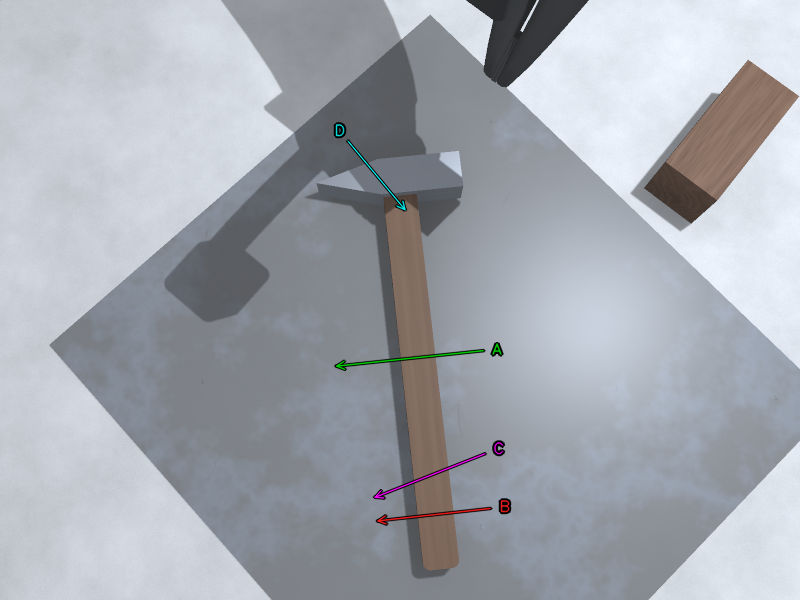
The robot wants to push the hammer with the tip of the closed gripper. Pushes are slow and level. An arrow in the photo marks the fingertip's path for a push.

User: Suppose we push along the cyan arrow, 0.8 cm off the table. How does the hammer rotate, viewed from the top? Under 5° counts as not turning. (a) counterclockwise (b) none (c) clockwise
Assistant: b
